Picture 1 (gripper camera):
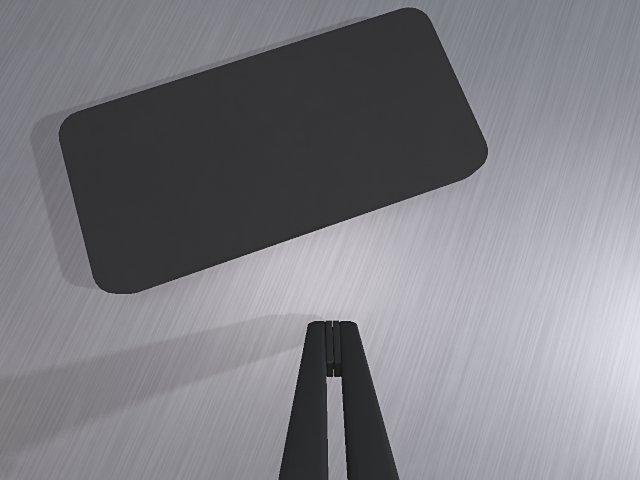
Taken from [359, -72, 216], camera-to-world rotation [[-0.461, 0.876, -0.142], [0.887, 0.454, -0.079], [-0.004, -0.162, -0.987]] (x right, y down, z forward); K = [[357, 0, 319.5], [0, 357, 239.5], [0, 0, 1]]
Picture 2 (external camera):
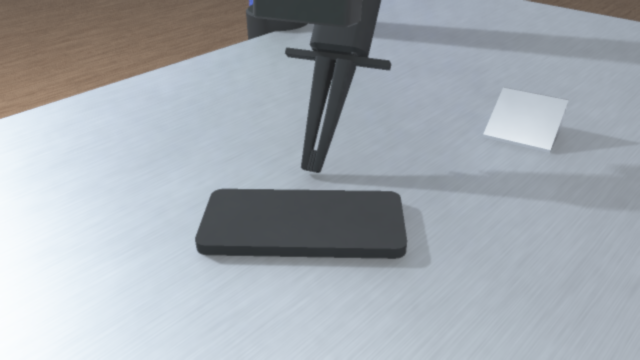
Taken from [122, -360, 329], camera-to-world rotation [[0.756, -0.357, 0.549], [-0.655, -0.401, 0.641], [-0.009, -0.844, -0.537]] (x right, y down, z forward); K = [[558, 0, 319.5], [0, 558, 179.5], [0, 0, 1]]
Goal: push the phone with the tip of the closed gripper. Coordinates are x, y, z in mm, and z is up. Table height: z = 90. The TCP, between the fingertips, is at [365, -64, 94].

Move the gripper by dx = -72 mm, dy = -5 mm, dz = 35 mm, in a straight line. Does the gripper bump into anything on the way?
No

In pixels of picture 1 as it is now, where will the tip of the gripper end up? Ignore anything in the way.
[445, 79]

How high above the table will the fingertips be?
39 mm
